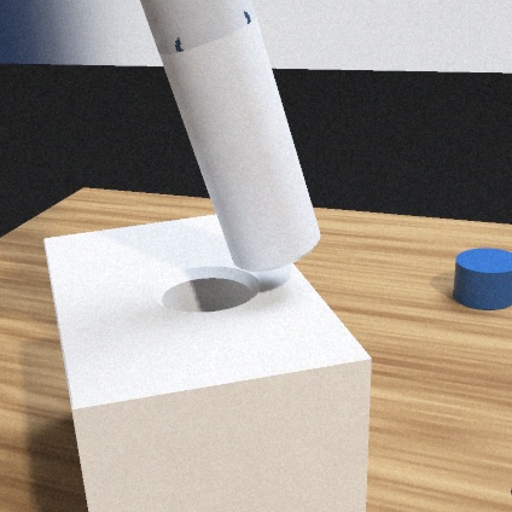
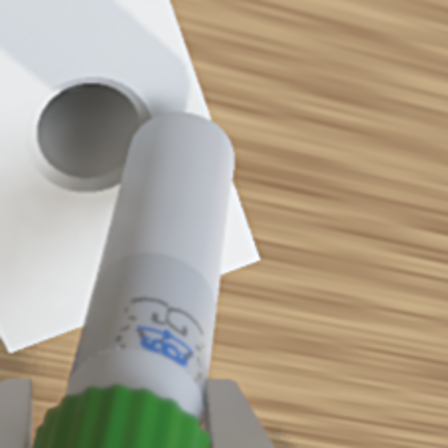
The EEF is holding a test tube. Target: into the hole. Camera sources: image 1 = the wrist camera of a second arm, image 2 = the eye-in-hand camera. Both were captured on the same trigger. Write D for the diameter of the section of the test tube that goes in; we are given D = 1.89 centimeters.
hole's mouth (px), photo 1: (205, 288)
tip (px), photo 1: (277, 251)
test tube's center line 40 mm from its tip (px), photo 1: (216, 62)
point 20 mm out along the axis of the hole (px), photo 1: (199, 199)
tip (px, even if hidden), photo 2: (182, 156)
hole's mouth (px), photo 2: (90, 136)
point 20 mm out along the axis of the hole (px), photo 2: (103, 189)
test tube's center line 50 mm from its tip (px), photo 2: (149, 323)
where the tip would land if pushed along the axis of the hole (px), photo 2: (174, 134)
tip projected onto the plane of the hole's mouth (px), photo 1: (278, 288)

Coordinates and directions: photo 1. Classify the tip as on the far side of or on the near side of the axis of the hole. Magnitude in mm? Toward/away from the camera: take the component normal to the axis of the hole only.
near side, 2.3 mm

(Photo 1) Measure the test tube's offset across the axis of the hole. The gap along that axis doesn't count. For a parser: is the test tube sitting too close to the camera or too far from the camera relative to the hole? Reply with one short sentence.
It is too close to the camera.

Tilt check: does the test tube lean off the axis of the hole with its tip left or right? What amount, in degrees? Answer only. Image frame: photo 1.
right, 15°

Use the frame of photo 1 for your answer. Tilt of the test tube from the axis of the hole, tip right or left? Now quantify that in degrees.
right, 15°

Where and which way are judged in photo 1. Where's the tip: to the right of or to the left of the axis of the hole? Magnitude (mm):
right, 15.5 mm

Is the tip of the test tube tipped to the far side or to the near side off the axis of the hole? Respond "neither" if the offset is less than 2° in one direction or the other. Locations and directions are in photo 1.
neither
